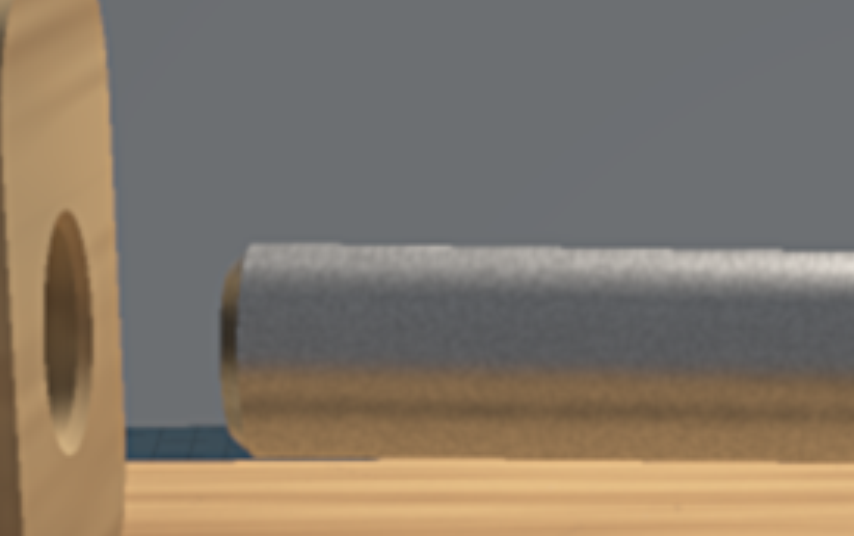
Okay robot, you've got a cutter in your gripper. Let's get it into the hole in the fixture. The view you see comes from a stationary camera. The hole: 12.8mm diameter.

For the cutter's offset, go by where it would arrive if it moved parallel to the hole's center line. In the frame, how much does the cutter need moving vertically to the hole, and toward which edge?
0.9 mm, toward the top edge
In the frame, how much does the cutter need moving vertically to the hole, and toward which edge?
0.9 mm, toward the top edge
